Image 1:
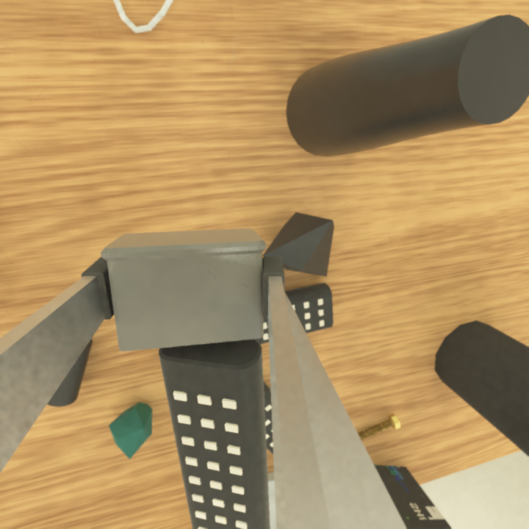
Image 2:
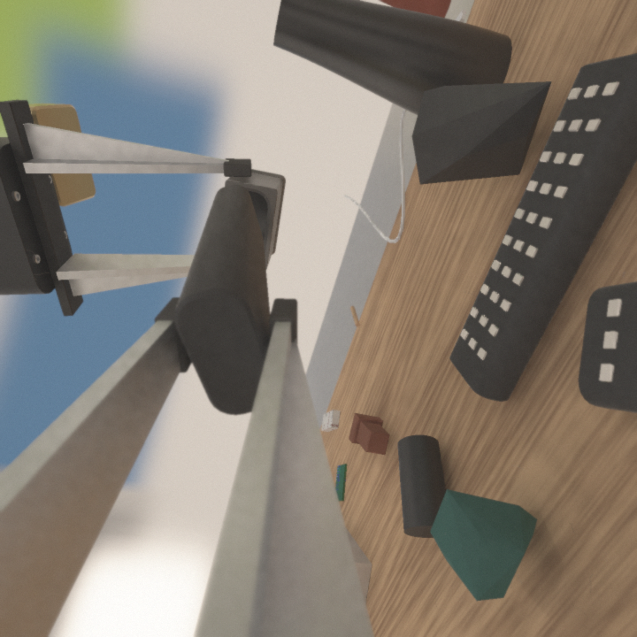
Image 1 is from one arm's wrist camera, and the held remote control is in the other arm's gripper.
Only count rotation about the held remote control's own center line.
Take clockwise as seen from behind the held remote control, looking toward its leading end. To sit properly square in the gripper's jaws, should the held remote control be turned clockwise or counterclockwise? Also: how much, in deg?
clockwise, 13°
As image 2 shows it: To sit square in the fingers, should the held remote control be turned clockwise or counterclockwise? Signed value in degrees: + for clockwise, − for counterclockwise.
13
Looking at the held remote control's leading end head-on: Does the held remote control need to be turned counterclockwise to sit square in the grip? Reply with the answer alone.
yes
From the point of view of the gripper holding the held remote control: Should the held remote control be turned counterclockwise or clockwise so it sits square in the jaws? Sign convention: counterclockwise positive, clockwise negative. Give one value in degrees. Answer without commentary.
-13
